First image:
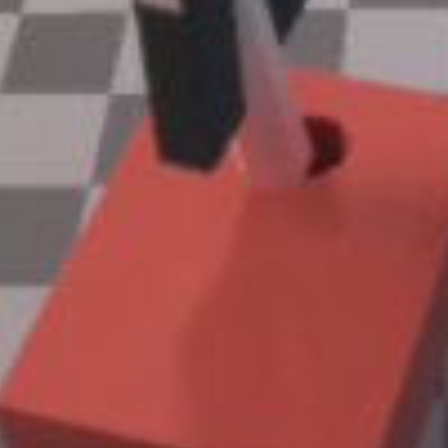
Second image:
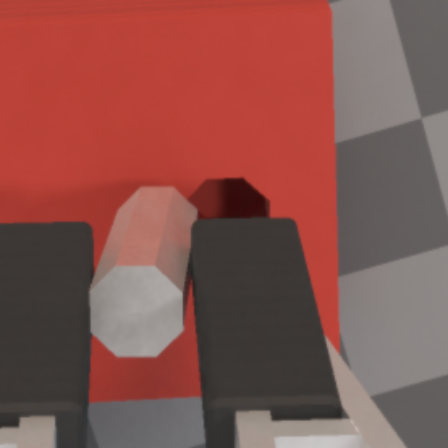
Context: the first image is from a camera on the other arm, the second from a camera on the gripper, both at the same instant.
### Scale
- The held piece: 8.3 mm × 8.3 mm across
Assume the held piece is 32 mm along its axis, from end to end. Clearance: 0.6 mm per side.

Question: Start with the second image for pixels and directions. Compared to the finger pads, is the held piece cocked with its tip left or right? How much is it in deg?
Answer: Right, 4°
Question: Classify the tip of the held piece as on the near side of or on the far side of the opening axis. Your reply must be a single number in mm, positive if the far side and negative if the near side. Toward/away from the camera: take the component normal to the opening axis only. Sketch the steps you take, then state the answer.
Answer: The second image: tip at (157, 225), opening at (226, 220)
The first image: tip at (276, 160), opening at (311, 145)
Let g be the gap along the axis, d the offset away from the second image's camera, and s the offset to the right in the second image
s ≈ -7.3 mm
In the second image it looks -0.2 mm out along the axis: 0.33 g + 0.94 d + 0.05 s = -0.2
In the first image it looks -1.2 mm out along the axis: 0.67 g - 0.31 d + 0.68 s = -1.2
Solving: g = 4.9 mm, d = -1.5 mm
Answer: -1.5
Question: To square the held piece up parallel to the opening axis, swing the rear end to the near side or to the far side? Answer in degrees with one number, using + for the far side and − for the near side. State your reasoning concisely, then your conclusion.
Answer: Tip at (157, 225)
30 mm back along its center line: (137, 305)
If it were straight, that would be at (157, 336)
The difference has a component of 31.1 px to the near side
At about 10.47 px/mm, that's 31.1 / 10.47 = 3.0 mm
Its rear end leans asin(3.0 / 30) = 6° that way, so its tip points to the far side
Answer: 6
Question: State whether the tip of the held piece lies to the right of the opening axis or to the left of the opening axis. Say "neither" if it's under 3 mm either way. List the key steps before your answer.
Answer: Tip at (157, 225), opening at (226, 220)
Gap along the axis ≈ 5.0 mm
Pushed straight in, it lands at (157, 210)
Its miss has a component of 67.9 px left
Scale that way ≈ 9.28 px/mm
Offset = 67.9 / 9.28 = 7.3 mm
Answer: Left
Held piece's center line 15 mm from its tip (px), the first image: (248, 76)
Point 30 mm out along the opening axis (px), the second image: (237, 326)
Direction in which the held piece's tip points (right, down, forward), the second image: [0.02, -0.21, 0.98]
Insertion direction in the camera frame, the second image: [-0.04, -0.30, 0.95]
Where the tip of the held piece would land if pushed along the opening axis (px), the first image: (280, 188)
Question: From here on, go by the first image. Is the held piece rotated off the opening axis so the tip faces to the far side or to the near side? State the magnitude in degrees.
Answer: 0°
